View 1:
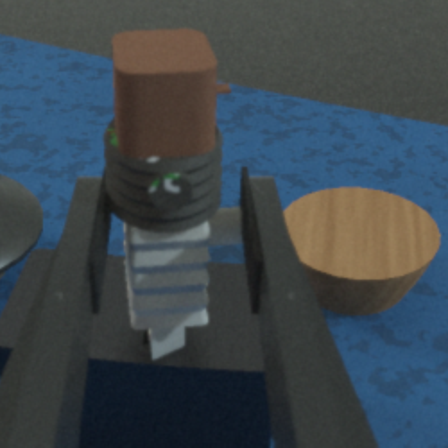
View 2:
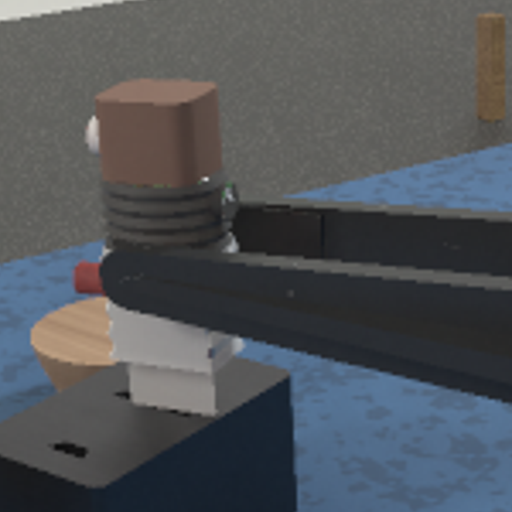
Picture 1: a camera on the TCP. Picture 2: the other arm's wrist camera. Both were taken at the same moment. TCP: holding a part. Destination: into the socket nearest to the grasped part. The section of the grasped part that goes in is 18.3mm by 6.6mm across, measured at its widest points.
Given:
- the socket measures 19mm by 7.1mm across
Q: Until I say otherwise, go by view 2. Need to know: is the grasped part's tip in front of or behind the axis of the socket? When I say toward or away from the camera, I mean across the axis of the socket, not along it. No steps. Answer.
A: In front

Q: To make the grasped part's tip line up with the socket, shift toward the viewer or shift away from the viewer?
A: Away

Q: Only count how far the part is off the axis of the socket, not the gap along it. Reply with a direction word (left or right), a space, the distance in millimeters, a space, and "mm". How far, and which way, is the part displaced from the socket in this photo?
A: right 3.7 mm

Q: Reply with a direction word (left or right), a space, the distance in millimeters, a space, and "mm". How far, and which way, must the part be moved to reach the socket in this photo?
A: left 3.7 mm

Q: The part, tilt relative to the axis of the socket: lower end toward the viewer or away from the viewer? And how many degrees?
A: 0 deg

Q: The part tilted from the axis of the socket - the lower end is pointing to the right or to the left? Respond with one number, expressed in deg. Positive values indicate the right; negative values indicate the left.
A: 0

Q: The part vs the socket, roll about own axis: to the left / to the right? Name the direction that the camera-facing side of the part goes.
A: Right

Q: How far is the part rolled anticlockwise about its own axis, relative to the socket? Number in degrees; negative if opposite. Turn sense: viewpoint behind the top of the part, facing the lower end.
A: 13
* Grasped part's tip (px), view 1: (164, 329)
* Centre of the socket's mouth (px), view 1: (166, 315)
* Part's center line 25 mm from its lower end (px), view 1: (163, 231)
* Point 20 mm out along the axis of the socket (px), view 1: (166, 238)
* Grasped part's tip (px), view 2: (181, 402)
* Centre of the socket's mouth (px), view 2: (161, 398)
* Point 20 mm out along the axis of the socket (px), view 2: (153, 303)
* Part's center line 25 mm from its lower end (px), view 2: (171, 281)
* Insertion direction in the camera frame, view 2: [0.07, 0.93, 0.37]
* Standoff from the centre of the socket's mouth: 0.2 mm
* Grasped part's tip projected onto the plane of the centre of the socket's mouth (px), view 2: (181, 403)
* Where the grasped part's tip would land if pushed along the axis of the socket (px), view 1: (164, 330)
